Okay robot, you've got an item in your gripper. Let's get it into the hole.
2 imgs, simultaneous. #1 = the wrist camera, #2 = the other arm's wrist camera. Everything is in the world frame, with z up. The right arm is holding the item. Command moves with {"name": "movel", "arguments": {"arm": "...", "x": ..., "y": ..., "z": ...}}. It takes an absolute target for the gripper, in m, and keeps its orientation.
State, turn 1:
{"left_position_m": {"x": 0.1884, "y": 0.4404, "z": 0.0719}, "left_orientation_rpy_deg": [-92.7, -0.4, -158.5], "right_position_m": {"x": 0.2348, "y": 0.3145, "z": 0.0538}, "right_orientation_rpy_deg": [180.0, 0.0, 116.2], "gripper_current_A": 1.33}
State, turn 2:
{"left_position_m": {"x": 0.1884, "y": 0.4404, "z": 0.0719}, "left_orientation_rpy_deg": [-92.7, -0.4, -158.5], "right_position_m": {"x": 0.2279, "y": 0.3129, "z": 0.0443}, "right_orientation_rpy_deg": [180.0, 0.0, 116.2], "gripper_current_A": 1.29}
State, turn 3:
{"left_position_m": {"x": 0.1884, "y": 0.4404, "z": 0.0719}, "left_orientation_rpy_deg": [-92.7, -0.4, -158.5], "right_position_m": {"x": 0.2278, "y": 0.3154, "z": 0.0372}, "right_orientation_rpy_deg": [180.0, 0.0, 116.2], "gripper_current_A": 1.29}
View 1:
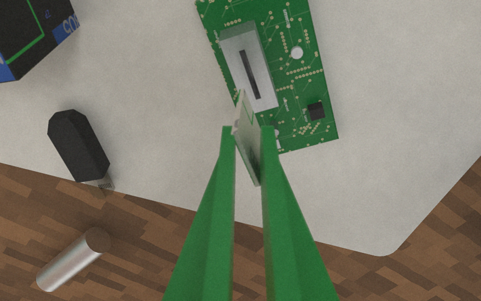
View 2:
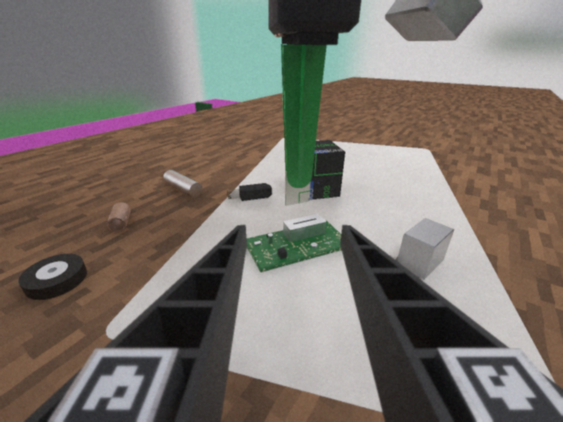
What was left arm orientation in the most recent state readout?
[-92.7, -0.4, -158.5]
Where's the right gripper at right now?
{"x": 0.2278, "y": 0.3154, "z": 0.0372}
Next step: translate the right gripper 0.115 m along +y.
{"name": "movel", "arguments": {"arm": "right", "x": 0.2278, "y": 0.4304, "z": 0.0372}}
